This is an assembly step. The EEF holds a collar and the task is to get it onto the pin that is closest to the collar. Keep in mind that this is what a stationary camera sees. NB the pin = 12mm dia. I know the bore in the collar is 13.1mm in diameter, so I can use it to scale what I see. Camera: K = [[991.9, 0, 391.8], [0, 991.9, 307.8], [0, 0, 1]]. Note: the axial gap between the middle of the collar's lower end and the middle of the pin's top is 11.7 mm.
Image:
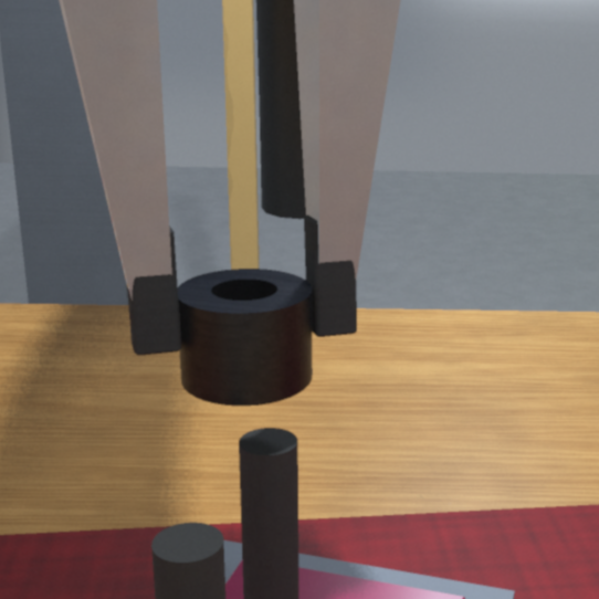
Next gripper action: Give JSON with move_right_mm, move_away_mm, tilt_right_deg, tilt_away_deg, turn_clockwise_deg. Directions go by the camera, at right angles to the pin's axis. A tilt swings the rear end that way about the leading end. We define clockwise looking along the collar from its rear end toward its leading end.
{"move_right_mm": 4.0, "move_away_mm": -5.7, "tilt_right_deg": 0, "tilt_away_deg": 0, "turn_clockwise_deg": 0}
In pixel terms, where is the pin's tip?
[268, 441]
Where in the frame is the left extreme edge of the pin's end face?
[238, 442]
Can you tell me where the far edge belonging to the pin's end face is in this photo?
[267, 427]
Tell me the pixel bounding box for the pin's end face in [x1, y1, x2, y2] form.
[238, 427, 297, 455]
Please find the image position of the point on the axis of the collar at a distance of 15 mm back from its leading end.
[245, 309]
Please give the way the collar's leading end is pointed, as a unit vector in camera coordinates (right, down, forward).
[-0.02, 0.94, 0.35]
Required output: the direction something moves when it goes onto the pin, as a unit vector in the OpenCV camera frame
[-0.03, 0.94, 0.35]
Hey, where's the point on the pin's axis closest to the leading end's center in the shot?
[267, 389]
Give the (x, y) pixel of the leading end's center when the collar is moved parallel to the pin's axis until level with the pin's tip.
[248, 429]
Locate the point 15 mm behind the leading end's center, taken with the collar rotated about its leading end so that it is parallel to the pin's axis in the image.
[245, 309]
